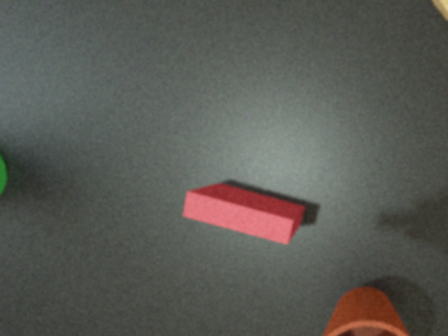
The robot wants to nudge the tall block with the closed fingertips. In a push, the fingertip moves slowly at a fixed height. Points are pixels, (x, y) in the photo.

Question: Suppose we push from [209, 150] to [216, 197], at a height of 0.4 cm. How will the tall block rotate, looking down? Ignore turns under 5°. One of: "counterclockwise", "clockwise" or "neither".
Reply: counterclockwise
